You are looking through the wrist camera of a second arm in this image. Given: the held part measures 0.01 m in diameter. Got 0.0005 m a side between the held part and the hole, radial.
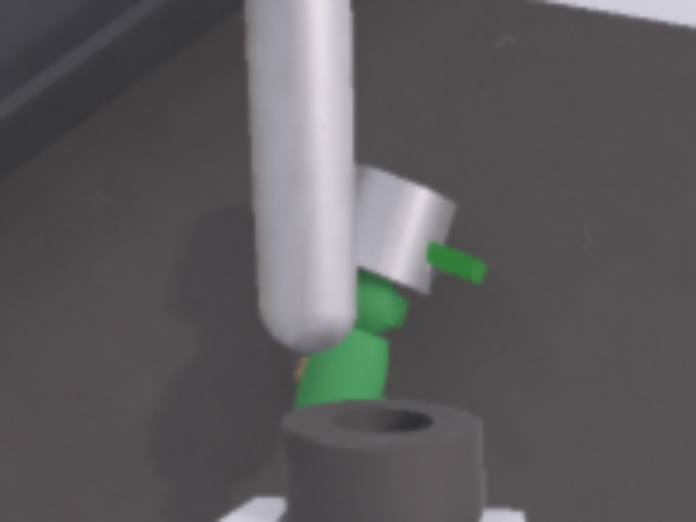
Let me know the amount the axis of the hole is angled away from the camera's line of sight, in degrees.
76 degrees
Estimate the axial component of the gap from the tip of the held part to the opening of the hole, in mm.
7.0 mm
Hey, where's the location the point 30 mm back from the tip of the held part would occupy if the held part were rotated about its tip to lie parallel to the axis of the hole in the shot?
[292, 41]
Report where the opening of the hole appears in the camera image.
[382, 420]
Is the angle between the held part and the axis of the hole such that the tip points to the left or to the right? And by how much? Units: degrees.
left, 1 degree
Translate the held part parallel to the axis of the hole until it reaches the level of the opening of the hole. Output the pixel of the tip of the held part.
[313, 417]
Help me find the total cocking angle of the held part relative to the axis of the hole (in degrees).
3 degrees
